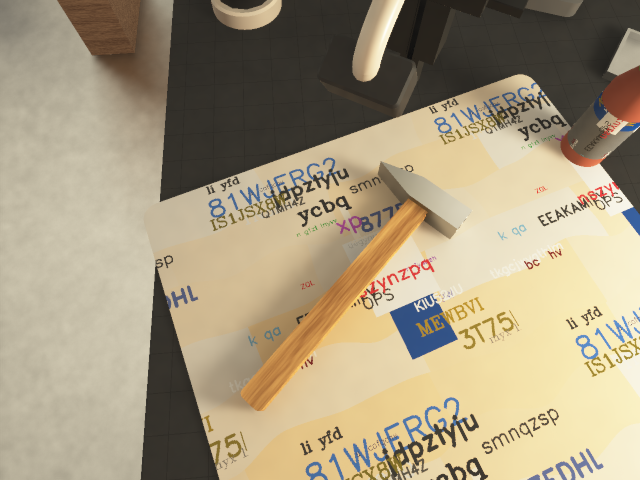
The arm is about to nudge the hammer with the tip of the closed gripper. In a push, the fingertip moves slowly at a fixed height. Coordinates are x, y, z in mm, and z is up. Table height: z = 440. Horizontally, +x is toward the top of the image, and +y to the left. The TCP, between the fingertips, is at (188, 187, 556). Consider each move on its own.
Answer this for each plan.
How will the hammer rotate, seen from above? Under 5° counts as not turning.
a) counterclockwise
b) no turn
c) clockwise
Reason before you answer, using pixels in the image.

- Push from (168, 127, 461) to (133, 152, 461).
Center of mass: (416, 213)
Path: (447, 168) to (427, 198)
Looking along the push, its line passes 1 mm left of the center of mass.
That leaves almost no lever to turn it.
Answer: b

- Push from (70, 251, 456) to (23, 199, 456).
Center of mass: (416, 213)
Path: (327, 259) to (384, 308)
Looking along the push, its line passes 97 mm right of the center of mass.
Pushing on the right turns it counterclockwise.
Answer: a

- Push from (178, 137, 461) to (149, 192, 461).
Center of mass: (416, 213)
Path: (437, 159) to (385, 183)
Looking along the push, its line passes 40 mm right of the center of mass.
Pushing on the right turns it counterclockwise.
Answer: a
